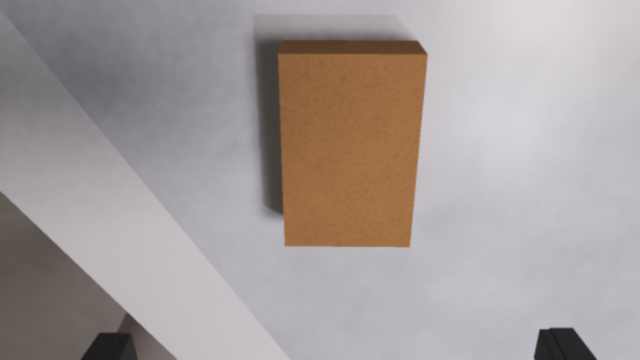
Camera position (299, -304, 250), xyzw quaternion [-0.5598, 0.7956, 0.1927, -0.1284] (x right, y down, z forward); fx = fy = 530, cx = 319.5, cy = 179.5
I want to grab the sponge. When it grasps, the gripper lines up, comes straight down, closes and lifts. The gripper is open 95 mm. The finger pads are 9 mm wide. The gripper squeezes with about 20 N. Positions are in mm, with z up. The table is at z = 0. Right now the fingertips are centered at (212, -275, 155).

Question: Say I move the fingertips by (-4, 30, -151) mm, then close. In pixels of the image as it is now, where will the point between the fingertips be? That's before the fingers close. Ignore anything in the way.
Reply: (277, 147)

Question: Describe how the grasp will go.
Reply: A finger hits the sponge on the way in.
